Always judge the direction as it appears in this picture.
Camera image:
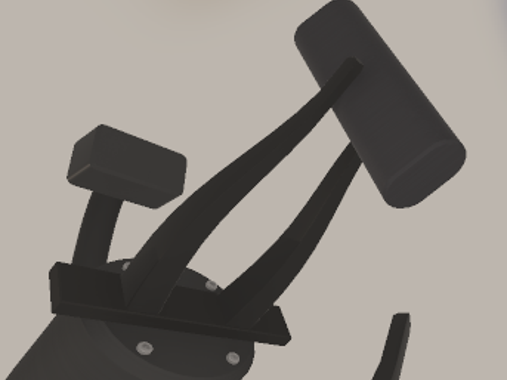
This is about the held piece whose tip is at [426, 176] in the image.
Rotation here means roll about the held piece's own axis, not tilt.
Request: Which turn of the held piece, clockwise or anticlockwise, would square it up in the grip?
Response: Anticlockwise
